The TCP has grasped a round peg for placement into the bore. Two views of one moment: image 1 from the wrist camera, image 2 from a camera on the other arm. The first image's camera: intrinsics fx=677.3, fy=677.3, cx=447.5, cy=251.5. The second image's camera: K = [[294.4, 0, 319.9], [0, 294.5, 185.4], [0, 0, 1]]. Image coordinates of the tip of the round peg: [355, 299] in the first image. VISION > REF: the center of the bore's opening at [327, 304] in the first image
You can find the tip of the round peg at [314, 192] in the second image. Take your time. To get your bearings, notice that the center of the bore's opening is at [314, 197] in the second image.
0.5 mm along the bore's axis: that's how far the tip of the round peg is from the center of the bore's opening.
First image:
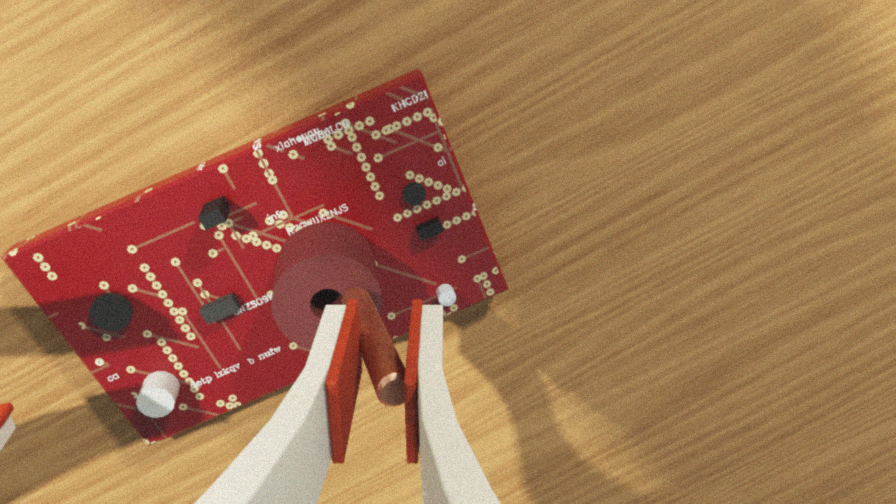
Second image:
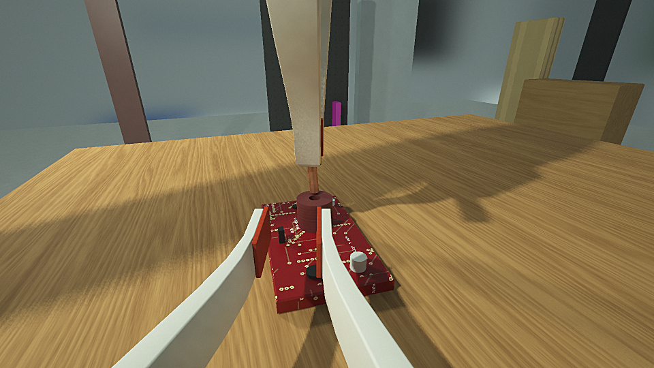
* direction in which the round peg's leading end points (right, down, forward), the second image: [0.08, 0.96, 0.28]
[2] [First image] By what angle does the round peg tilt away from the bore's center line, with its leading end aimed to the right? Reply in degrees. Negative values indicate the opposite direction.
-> -6.5
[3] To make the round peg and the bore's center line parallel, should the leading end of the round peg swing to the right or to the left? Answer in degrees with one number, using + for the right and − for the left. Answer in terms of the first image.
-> 6.5
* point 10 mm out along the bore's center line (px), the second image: [314, 180]
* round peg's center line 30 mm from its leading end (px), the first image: [389, 377]
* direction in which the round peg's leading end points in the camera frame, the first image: [-0.28, -0.30, 0.91]
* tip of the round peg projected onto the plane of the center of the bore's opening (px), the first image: [355, 297]
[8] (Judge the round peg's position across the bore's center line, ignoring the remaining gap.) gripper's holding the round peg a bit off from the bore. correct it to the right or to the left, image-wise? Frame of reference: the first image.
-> to the left
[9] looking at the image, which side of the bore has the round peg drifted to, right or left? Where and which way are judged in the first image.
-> right
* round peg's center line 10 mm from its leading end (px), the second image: [312, 175]
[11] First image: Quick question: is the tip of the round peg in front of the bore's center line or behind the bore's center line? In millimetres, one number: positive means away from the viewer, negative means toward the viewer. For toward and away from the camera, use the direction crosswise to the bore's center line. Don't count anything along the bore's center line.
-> -1
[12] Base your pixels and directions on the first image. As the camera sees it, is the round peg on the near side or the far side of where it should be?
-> the near side
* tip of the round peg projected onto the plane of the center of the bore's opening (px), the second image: [314, 193]
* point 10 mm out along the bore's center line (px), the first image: [328, 332]
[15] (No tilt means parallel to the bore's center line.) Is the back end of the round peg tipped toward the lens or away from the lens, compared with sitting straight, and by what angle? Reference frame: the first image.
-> Toward the lens, 5.1°
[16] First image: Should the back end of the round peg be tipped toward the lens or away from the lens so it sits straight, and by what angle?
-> Away from the lens, 5.1°
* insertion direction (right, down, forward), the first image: [-0.17, -0.39, 0.90]
